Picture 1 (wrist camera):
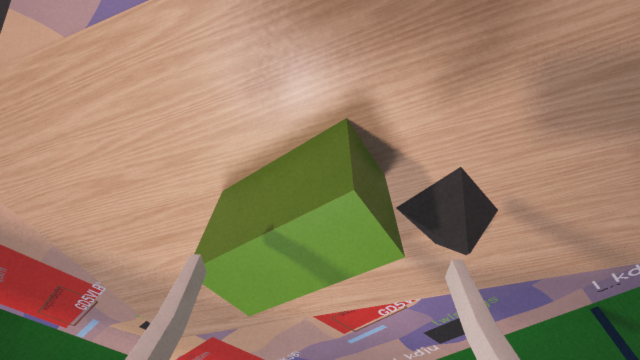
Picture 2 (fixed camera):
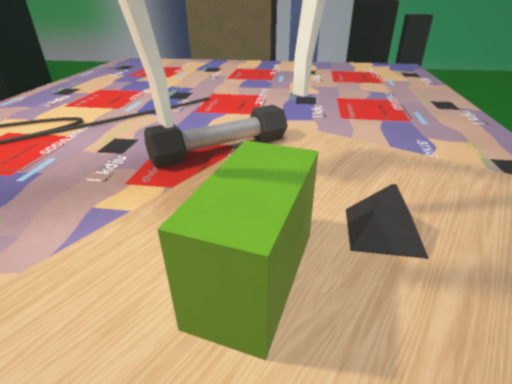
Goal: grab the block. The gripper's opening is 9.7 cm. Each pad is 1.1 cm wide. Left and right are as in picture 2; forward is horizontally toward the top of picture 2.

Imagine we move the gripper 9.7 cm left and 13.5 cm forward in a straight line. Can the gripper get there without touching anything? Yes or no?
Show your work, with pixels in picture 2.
Path of the gripper's tip: (241, 107) to (148, 66)
Height above the table: 10.6 cm to 10.6 cm
Nothing is in the way.
Answer: Yes
